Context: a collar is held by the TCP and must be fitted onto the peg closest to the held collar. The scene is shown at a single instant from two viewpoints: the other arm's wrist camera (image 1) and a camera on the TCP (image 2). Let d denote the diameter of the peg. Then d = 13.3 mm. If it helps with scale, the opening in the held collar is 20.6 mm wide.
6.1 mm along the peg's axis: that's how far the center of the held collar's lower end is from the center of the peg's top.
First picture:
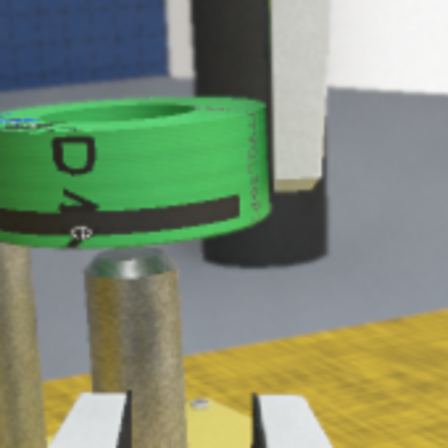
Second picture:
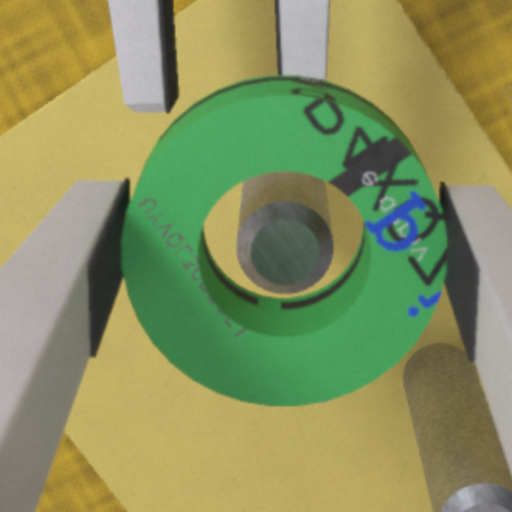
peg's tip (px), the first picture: (129, 253)
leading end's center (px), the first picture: (125, 218)
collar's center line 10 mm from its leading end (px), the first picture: (119, 143)
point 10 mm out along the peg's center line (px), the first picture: (125, 182)
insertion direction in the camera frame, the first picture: [0.05, 0.96, 0.29]
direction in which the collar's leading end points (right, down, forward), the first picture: [0.06, 0.96, 0.29]
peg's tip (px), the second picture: (285, 252)
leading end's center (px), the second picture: (283, 222)
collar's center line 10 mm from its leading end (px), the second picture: (284, 245)
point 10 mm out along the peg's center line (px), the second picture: (285, 276)
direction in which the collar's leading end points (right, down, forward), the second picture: [-0.01, -0.22, 0.97]
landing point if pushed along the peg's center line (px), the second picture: (283, 209)
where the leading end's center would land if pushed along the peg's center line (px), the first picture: (127, 262)
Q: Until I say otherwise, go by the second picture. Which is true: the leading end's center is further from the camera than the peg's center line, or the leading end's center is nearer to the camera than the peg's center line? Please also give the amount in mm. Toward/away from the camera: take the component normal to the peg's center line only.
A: 6 mm nearer
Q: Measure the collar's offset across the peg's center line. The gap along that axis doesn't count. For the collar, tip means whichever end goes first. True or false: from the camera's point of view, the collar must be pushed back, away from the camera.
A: True
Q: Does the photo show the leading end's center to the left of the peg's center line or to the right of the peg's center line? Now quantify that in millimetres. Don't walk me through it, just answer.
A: 0 mm
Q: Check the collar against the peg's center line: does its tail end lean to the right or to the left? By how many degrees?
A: 0°
